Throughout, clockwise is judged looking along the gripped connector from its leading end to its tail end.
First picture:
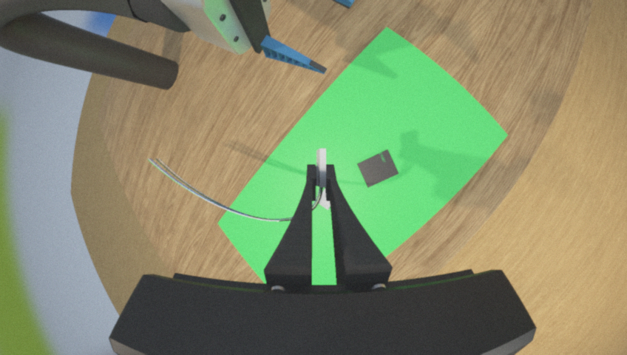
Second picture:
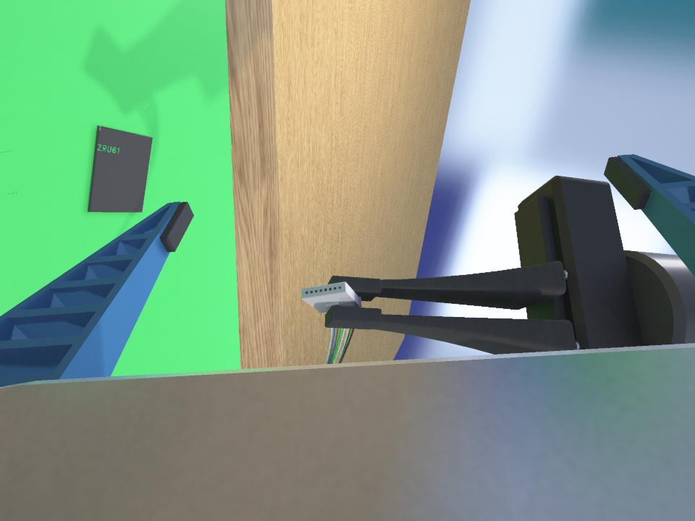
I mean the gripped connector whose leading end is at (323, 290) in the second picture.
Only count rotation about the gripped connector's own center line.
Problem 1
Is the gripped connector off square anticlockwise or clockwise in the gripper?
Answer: Anticlockwise
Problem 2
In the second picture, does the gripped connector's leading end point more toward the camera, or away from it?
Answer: Toward
